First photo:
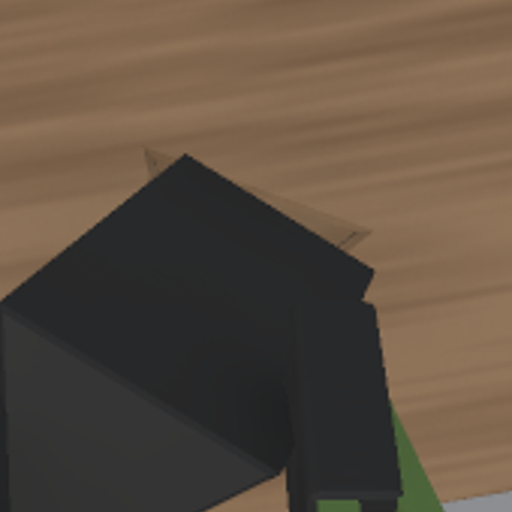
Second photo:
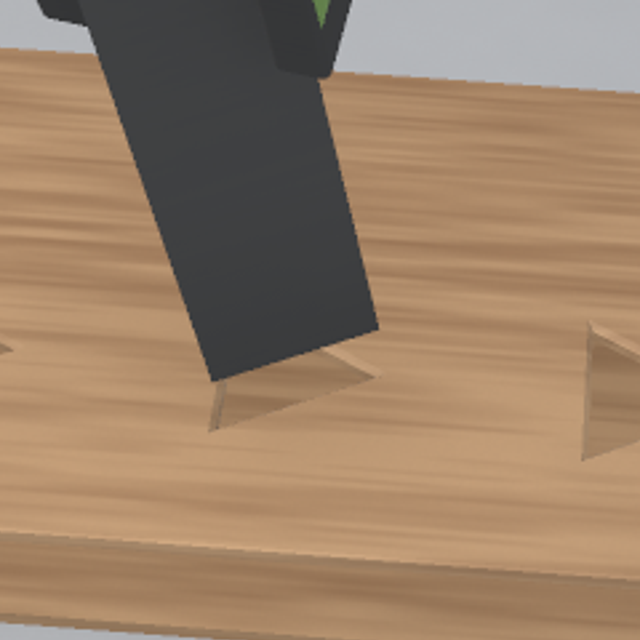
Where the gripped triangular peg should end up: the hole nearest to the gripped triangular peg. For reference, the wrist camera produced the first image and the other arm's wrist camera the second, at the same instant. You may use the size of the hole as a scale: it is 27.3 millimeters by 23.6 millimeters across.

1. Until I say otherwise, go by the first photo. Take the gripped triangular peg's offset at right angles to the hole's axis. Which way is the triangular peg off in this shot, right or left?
It's off to the right.
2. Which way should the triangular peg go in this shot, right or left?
It should go left.
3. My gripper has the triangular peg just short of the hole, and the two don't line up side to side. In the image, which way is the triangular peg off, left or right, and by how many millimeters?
Right, 1.6 mm
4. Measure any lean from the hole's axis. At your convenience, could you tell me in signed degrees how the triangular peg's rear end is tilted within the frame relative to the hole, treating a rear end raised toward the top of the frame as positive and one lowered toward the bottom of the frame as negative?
-2°
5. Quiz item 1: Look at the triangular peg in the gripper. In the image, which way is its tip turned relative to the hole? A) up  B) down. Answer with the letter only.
A
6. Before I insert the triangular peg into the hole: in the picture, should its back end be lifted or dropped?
Lifted
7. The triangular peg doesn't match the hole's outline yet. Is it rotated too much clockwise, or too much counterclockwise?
It's rotated too much clockwise.
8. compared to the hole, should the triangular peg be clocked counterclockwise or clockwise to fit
counterclockwise
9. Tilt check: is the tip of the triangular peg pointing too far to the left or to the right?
right
